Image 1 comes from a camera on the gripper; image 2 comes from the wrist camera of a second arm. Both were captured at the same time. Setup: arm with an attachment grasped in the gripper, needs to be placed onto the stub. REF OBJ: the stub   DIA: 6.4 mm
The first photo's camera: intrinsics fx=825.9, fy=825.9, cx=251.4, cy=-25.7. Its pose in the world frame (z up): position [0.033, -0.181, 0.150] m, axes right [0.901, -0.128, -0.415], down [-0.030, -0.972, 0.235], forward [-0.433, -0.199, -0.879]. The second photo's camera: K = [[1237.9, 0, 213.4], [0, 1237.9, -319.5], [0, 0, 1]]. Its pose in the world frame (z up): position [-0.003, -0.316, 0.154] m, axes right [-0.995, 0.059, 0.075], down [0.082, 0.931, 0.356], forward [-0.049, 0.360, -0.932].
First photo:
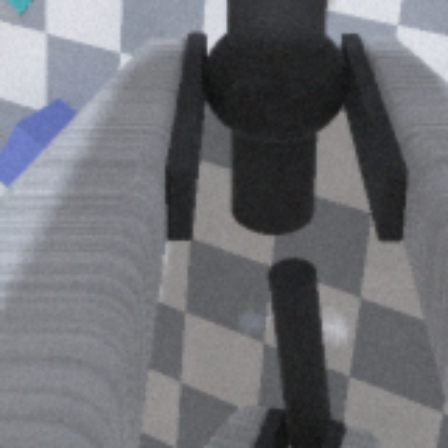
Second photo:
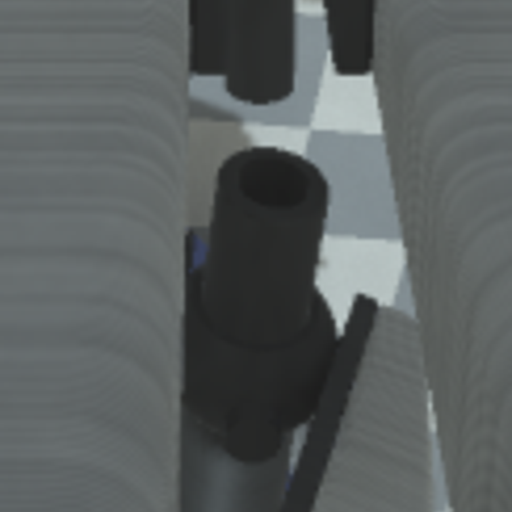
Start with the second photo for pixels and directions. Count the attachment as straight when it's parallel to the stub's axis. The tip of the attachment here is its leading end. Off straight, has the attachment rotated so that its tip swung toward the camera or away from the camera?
Toward the camera
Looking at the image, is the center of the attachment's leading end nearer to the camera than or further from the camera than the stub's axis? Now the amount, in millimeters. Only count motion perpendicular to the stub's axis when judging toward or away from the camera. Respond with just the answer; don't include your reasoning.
Nearer, 1 mm
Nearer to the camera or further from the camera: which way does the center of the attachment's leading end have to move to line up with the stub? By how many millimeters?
Further, 1 mm
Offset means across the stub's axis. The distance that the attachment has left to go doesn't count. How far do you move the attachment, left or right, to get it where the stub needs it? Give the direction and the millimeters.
1 mm left
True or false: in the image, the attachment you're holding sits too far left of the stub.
False
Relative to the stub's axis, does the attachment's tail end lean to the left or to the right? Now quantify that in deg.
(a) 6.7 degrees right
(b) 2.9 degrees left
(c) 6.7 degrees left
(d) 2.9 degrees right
c
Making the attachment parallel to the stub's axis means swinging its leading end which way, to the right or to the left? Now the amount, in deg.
Left, 6.7 degrees
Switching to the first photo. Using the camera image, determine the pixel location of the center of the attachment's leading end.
[272, 210]
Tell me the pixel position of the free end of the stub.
[292, 274]
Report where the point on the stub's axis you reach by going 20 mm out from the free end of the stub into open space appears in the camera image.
[276, 139]
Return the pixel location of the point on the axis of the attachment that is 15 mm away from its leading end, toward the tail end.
[274, 105]
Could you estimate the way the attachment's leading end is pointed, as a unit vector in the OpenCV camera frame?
[-0.01, 0.95, 0.33]
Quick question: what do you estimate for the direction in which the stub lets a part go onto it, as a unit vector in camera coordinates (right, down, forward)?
[0.11, 0.94, 0.32]
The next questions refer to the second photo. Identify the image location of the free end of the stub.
[259, 83]
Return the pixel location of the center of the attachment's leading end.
[273, 182]
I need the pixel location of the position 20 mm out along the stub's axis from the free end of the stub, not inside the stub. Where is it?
[257, 269]
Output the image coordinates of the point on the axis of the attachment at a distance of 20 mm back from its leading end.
[247, 353]
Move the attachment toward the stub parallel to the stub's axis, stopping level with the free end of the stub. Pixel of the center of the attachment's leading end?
[275, 87]
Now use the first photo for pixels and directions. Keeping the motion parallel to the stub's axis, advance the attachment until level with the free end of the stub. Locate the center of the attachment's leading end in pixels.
[280, 275]
